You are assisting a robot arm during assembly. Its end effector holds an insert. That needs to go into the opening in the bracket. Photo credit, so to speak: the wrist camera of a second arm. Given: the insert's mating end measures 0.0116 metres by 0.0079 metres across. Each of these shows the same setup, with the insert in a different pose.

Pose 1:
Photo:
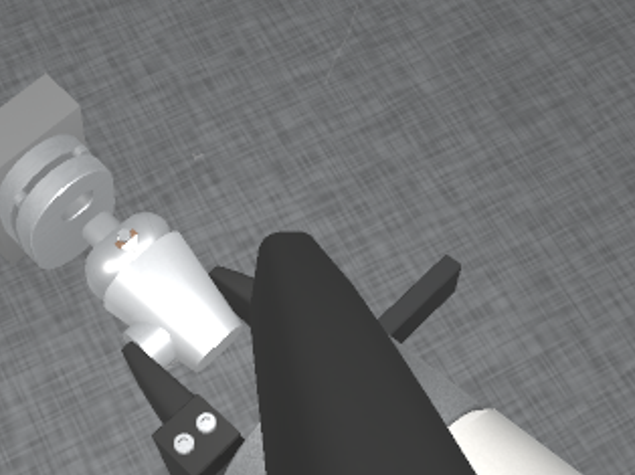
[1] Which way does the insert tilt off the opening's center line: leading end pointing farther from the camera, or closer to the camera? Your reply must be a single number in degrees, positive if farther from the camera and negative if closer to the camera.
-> 0
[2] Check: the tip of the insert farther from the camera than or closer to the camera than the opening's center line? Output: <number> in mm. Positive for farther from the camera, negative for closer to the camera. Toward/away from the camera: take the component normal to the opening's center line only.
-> -0.1
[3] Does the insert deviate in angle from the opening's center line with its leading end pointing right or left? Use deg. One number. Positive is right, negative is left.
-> 0

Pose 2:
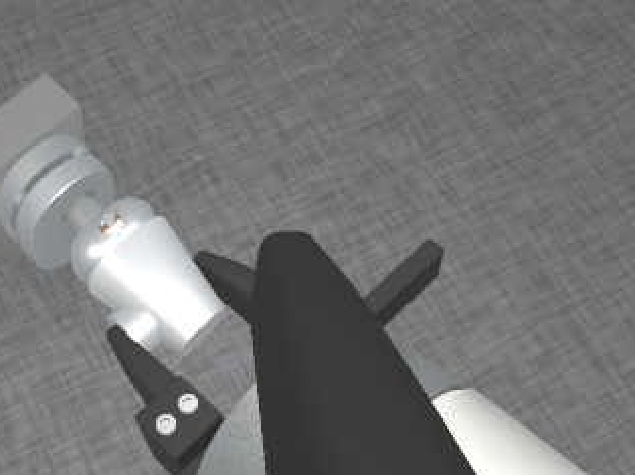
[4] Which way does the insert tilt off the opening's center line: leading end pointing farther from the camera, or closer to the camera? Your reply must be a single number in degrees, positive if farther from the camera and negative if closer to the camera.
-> 0
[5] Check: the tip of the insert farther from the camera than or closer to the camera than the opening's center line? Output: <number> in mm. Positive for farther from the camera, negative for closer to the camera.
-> -0.5
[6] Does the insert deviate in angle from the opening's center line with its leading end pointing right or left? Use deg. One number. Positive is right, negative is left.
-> 0

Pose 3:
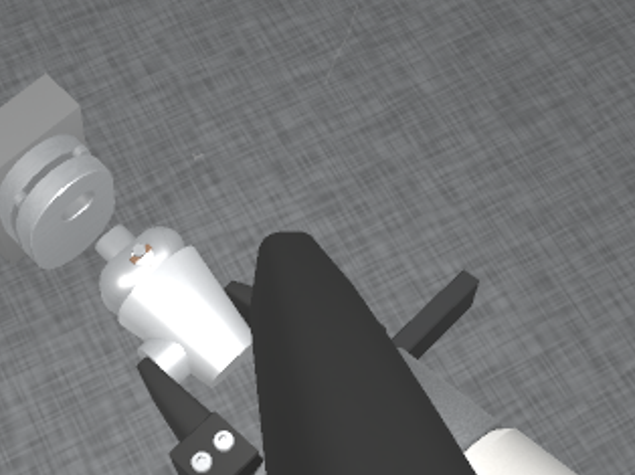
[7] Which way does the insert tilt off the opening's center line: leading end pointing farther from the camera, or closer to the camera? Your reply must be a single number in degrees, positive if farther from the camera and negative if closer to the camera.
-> 0
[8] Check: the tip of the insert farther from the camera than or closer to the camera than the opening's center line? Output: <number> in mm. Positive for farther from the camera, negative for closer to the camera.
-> 0.0
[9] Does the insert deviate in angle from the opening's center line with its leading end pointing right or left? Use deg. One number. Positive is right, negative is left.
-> 0
